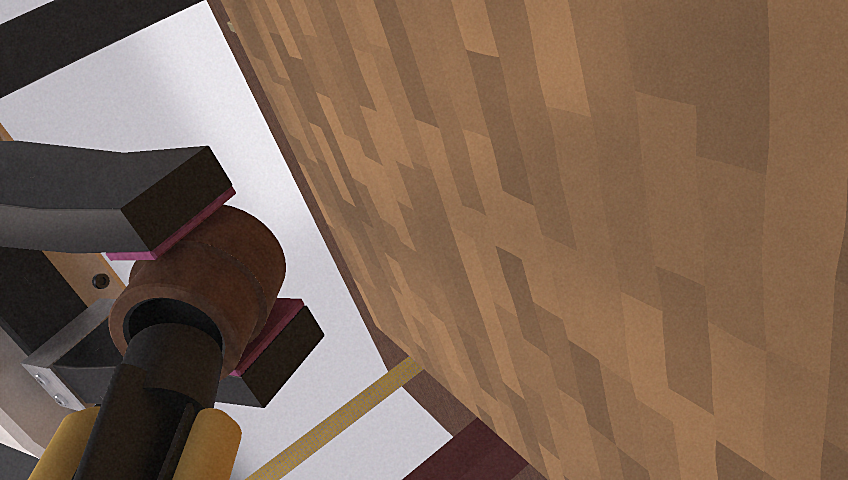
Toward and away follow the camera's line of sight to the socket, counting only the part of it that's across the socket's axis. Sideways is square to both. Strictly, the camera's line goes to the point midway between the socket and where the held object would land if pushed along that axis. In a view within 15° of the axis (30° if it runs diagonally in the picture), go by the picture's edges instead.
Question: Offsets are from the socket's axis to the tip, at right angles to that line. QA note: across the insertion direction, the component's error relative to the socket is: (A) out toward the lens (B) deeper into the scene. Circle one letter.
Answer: A
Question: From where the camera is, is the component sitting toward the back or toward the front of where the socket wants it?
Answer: front
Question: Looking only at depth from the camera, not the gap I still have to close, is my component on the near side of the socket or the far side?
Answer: It's on the near side.
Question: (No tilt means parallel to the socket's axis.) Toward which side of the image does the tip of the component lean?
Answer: Left
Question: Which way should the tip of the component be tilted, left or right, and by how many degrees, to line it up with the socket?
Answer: Right, 11 degrees
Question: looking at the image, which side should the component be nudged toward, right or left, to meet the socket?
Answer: left
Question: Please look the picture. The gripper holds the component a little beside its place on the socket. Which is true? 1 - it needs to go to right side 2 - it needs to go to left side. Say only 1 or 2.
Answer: 2
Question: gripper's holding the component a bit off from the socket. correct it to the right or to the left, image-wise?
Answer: to the left
